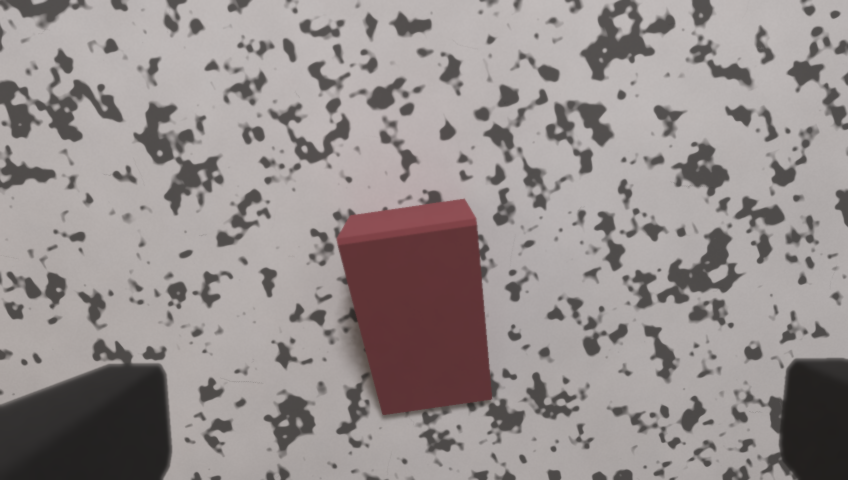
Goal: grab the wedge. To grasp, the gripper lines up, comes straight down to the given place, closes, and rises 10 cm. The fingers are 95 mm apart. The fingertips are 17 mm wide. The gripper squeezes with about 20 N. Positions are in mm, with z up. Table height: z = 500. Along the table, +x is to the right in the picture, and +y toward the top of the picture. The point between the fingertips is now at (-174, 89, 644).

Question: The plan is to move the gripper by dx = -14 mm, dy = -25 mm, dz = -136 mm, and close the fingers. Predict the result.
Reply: It's held firmly, and lifts cleanly.

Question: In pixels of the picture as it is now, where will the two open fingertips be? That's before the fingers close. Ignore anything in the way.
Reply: (267, 314) and (535, 312)

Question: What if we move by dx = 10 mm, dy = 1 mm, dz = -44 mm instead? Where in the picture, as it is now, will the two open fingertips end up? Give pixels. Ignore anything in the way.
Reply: (287, 320) and (723, 317)

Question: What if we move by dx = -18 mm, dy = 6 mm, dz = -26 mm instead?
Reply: (118, 324) and (621, 320)

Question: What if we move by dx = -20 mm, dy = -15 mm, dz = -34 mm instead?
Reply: (133, 409) and (593, 405)
